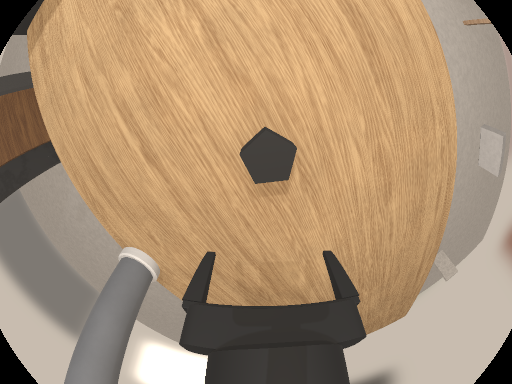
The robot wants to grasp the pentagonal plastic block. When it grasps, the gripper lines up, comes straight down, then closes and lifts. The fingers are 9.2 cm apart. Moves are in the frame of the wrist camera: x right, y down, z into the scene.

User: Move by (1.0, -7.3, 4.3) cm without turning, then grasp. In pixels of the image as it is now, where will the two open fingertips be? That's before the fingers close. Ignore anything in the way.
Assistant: (232, 172) and (319, 172)

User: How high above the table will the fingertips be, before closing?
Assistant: 1.4 cm

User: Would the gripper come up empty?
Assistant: No

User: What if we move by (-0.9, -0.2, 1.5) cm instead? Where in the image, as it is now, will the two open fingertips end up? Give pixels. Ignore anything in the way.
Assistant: (209, 245) and (308, 246)

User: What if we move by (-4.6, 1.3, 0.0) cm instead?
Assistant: (168, 262) and (270, 269)
